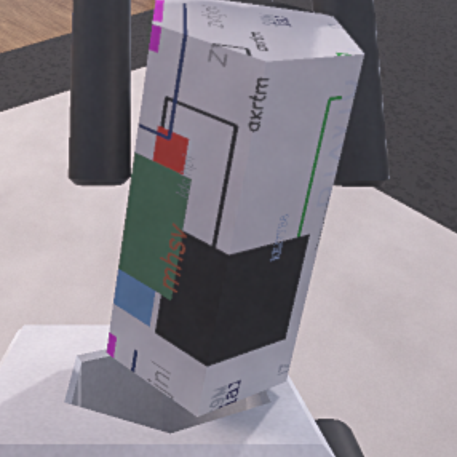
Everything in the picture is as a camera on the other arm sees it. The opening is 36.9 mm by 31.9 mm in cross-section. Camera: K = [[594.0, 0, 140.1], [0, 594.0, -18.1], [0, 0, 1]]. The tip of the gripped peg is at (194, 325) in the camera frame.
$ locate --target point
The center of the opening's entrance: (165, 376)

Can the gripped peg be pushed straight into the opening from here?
Not yet. Swing the gripped peg's back end 9° left and 27° farther from the camera, pivoting on its tip. Shift the gripped peg 5.5 mm left and 1.3 mm closer to the camera. Then guide it straight in.
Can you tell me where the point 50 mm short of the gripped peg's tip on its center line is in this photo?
(240, 75)
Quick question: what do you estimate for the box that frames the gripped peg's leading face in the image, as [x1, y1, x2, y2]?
[107, 260, 284, 412]
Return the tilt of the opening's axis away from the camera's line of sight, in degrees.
69°
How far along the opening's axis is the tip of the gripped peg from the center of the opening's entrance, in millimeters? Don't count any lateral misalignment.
8.1 mm
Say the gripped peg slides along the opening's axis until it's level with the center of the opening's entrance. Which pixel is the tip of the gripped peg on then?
(195, 374)
